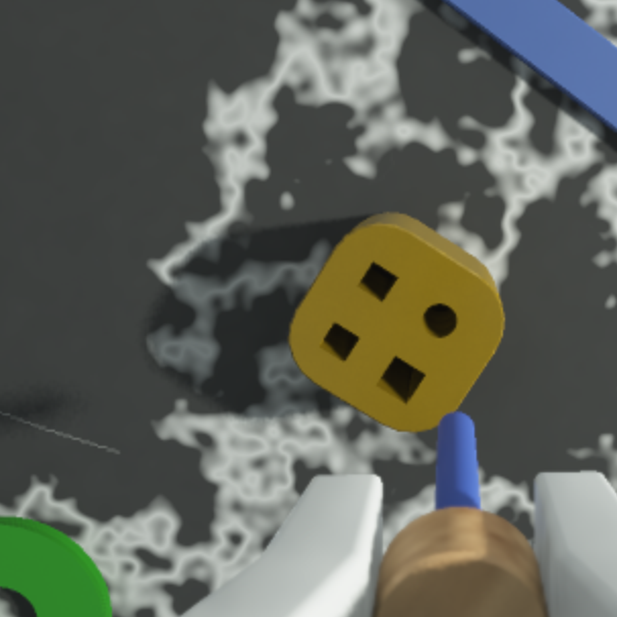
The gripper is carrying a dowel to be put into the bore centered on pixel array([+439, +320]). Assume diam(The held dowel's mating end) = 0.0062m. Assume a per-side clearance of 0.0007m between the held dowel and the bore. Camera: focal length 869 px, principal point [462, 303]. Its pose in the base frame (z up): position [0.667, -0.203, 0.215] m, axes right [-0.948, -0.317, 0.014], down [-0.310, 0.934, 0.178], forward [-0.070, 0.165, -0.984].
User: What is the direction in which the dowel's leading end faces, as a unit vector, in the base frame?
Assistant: [0.00, 0.00, -1.00]

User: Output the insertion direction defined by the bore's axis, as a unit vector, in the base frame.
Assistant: [0.00, 0.00, -1.00]

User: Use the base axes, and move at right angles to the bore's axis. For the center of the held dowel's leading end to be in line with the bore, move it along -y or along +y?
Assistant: -y

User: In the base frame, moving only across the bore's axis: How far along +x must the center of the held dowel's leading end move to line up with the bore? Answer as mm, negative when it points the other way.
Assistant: 6.3

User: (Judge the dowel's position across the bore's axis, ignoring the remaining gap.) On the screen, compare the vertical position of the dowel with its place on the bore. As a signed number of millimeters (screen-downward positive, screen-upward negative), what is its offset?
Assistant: +10.3 mm

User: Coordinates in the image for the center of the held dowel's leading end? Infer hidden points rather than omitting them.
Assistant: [455, 428]

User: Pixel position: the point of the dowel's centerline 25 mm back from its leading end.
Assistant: [457, 484]

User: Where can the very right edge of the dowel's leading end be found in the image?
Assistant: [470, 428]

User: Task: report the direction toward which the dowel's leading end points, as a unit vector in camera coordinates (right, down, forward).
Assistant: [-0.01, -0.18, 0.98]

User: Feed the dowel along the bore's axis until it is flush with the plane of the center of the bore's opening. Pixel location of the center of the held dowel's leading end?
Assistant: [454, 367]

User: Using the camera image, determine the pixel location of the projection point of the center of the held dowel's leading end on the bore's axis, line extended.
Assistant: [436, 369]
